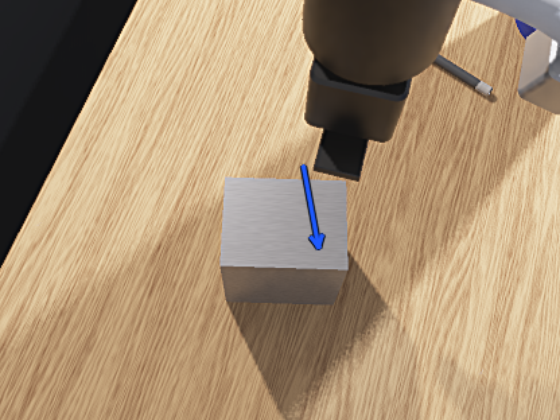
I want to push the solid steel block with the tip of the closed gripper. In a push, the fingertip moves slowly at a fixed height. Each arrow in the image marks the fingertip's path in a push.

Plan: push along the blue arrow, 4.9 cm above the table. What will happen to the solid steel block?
It slides, and turns clockwise by about 45° (seen from above).
